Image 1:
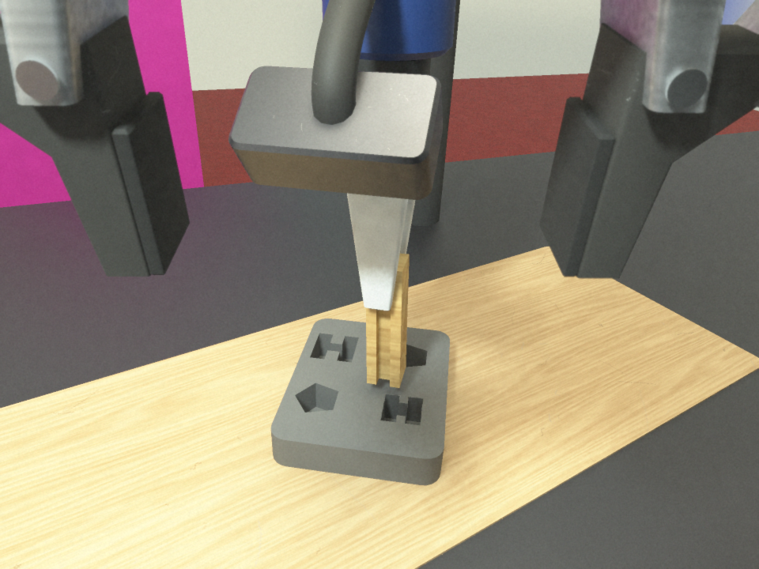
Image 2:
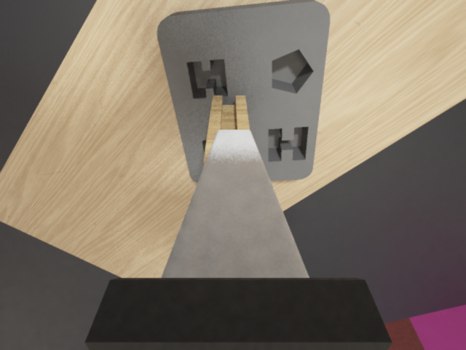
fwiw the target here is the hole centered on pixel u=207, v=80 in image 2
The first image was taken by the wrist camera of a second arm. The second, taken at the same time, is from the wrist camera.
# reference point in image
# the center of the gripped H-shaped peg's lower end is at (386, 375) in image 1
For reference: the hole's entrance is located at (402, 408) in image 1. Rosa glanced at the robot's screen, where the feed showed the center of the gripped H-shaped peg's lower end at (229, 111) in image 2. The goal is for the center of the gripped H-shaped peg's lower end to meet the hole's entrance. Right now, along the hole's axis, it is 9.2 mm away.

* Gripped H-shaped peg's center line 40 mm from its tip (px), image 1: (387, 318)
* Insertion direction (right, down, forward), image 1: [-0.04, 0.86, 0.51]
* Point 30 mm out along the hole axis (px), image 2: (201, 98)
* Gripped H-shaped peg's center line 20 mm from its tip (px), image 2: (229, 125)
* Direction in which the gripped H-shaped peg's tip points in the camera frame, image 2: [-0.01, -0.60, 0.80]
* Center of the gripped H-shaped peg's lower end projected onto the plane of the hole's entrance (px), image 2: (229, 105)
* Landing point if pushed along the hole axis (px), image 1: (385, 387)
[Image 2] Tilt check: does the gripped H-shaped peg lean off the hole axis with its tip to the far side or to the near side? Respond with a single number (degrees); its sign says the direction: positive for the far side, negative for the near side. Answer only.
1
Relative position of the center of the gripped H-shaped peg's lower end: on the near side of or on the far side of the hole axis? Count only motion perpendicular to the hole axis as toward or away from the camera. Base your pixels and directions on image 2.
Far side
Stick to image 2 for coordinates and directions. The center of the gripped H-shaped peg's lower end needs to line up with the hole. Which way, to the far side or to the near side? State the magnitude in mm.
Near side, 12.4 mm
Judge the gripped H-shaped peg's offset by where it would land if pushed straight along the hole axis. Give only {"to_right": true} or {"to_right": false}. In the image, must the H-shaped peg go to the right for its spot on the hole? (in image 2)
{"to_right": false}
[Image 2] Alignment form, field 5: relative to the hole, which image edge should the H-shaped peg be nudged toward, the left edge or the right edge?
Left edge
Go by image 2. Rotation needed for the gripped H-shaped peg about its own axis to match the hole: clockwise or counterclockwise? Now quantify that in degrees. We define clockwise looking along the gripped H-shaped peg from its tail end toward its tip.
Counterclockwise, 5°
